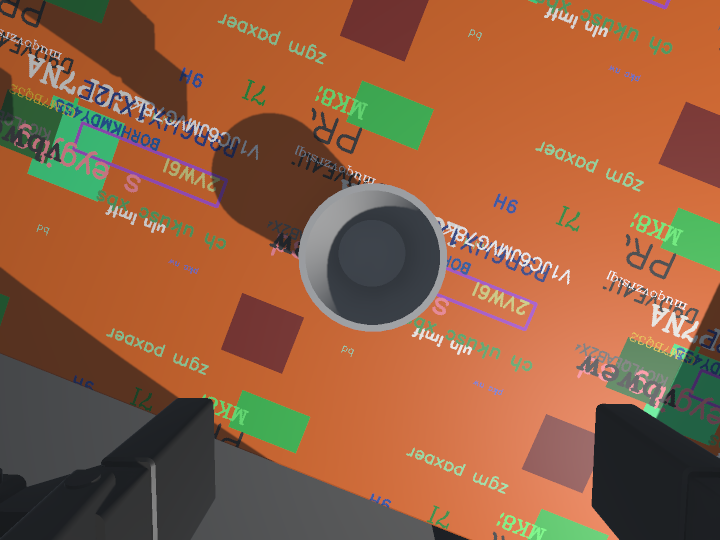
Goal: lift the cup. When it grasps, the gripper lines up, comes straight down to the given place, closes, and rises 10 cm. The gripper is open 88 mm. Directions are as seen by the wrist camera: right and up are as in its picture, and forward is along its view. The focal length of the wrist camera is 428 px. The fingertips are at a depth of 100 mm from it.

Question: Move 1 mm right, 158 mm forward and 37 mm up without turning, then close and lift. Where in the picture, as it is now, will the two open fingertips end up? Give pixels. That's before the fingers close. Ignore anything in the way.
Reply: [305, 279] and [451, 280]

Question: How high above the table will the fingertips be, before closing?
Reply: 38 mm

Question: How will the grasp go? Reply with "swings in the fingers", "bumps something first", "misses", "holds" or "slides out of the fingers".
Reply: holds

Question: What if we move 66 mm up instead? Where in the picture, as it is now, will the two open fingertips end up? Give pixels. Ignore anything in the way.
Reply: [215, 168] and [592, 168]

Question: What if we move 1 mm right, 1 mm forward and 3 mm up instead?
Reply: [220, 434] and [592, 440]

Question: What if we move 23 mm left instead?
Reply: [119, 451] and [494, 458]

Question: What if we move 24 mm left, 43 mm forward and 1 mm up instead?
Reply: [186, 393] and [448, 397]

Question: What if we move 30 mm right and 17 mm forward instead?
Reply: [343, 424] and [667, 429]

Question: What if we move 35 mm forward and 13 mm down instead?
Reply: [252, 445] and [531, 450]

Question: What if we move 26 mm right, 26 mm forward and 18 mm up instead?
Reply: [331, 351] and [632, 355]
